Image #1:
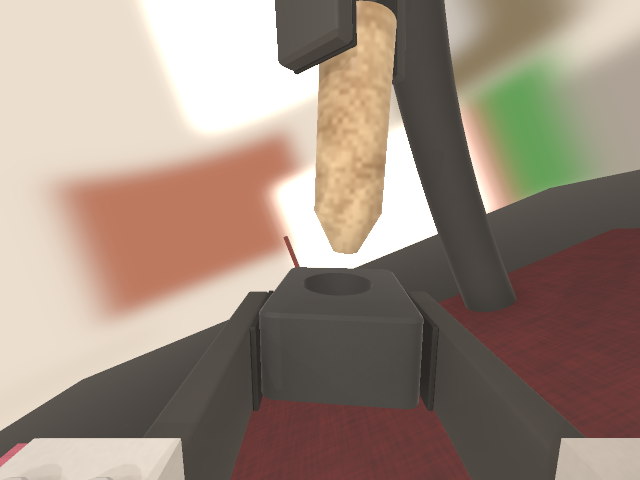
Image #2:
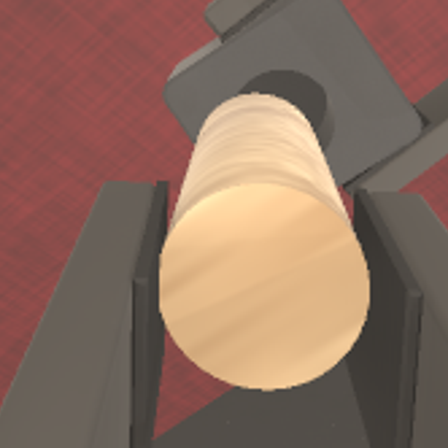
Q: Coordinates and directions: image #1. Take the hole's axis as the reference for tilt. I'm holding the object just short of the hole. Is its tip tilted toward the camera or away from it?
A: Away from the camera.

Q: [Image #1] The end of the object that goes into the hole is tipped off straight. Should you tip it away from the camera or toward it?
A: toward

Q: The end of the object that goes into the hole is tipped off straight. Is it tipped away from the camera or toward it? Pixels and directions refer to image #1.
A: away

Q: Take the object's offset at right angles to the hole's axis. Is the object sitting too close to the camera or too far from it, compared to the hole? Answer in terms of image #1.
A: Too far

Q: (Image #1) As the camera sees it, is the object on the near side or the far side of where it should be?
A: the far side

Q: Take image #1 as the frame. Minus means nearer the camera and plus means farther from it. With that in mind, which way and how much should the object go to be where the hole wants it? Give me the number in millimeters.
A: -5.3 mm

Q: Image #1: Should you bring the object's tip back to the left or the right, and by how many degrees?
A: The right, 2°

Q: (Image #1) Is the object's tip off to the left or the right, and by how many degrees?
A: The left, 2°

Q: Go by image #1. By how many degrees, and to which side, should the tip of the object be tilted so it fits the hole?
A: 2° to the right

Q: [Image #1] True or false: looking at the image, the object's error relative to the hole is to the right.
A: True
